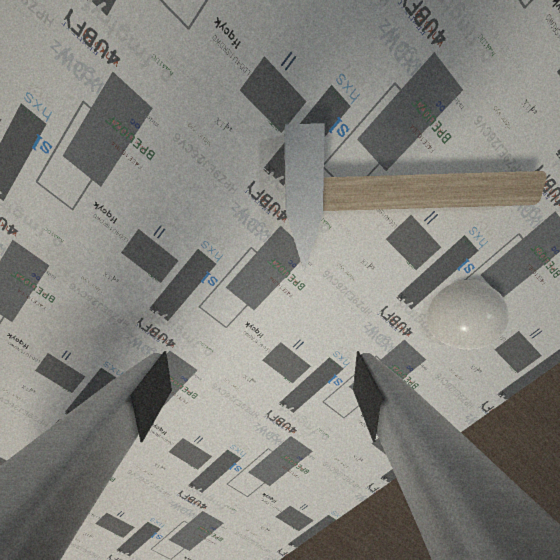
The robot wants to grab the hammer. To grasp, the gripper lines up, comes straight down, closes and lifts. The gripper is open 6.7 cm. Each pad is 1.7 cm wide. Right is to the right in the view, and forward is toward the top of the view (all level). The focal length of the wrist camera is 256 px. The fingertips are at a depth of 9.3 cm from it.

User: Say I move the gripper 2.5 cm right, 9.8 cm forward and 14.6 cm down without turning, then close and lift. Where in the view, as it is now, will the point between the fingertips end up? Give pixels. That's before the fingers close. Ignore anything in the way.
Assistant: (303, 148)

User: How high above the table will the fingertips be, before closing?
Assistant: 1.4 cm

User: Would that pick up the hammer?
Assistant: Yes

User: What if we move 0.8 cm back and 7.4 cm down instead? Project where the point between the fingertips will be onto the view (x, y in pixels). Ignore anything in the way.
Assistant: (269, 309)

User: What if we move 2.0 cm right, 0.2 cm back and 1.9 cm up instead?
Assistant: (325, 415)
